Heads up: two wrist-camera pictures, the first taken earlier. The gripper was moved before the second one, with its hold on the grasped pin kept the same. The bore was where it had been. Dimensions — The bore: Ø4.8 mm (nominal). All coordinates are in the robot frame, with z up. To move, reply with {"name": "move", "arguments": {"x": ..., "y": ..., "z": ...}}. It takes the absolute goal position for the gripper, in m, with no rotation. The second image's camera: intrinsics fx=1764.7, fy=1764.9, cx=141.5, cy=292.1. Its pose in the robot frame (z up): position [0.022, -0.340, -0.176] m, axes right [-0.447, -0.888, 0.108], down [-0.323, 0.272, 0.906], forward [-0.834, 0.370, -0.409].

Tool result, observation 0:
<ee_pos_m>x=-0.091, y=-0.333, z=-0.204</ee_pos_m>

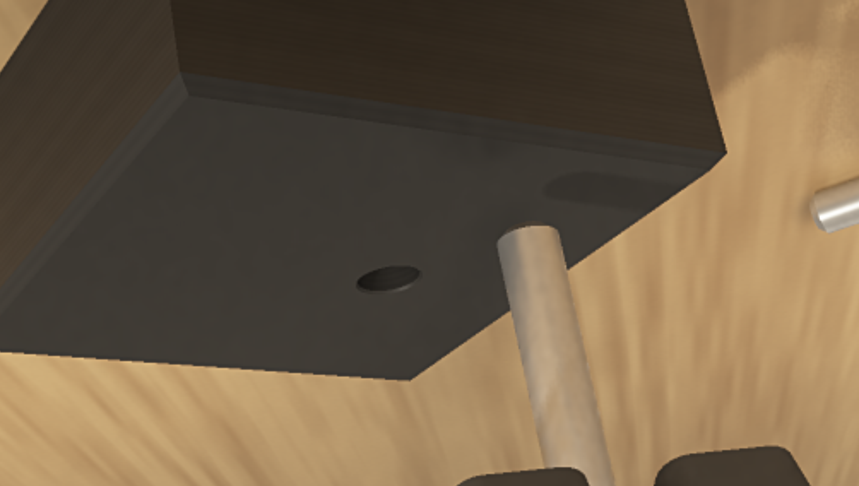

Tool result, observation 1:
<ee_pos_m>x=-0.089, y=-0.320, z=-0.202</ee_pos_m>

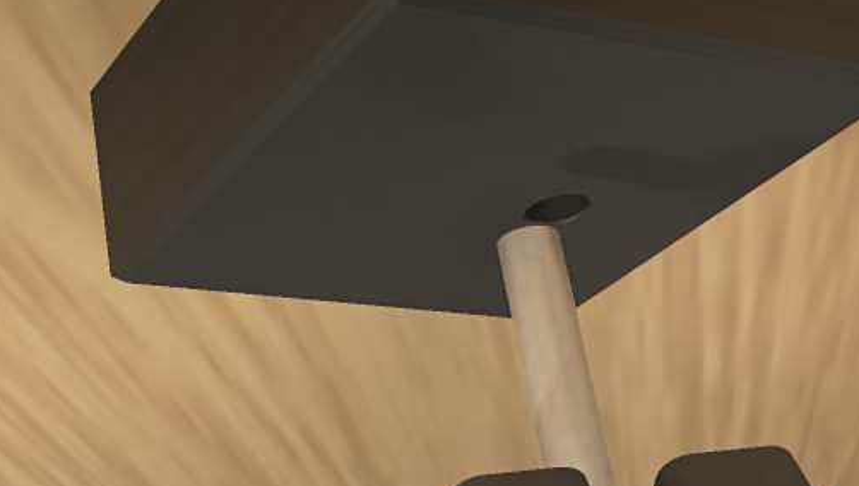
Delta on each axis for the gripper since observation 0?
x=0.002, y=0.013, z=0.002

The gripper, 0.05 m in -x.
{"name": "move", "arguments": {"x": -0.139, "y": -0.320, "z": -0.202}}
